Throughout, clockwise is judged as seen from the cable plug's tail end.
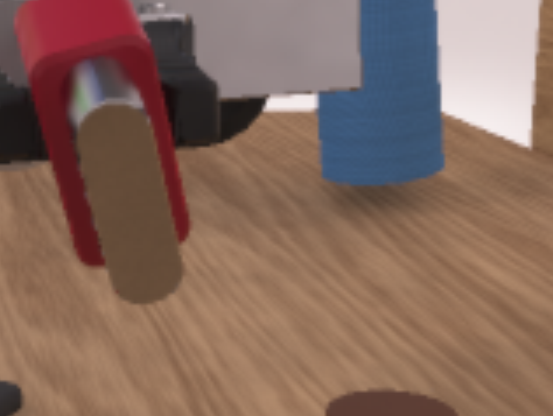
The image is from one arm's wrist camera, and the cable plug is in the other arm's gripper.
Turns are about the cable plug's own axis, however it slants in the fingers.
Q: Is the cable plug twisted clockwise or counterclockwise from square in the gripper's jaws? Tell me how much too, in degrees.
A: 12° clockwise

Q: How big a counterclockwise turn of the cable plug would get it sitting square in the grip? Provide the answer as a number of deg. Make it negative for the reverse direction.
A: 12
